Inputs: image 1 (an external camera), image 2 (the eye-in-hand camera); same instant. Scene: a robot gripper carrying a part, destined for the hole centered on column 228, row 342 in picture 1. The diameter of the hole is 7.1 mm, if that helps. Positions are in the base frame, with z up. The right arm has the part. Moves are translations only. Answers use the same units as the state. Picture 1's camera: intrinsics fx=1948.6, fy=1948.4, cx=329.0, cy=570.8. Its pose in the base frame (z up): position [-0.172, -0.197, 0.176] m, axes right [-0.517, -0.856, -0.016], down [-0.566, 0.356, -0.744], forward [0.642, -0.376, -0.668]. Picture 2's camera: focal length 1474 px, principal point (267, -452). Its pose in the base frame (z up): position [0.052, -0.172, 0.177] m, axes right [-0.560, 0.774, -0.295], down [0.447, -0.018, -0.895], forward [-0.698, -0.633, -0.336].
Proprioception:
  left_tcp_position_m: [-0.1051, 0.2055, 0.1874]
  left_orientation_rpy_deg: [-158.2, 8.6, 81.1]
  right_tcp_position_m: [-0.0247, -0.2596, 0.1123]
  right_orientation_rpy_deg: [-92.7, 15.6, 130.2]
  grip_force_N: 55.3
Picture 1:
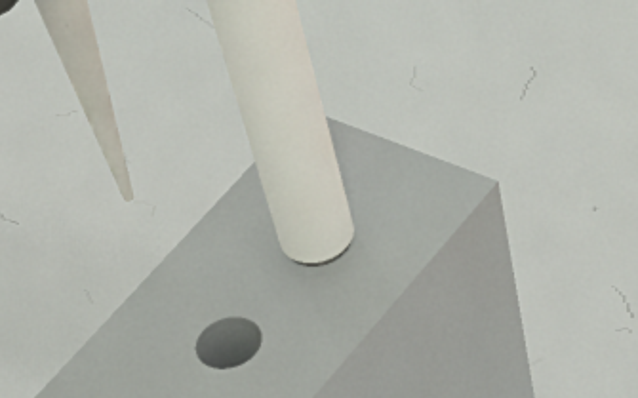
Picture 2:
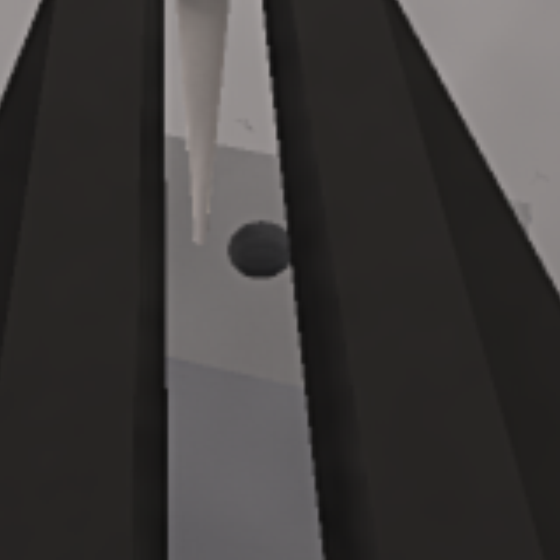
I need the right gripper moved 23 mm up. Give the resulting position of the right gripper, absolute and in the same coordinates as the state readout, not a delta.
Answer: [-0.0247, -0.2596, 0.1353]
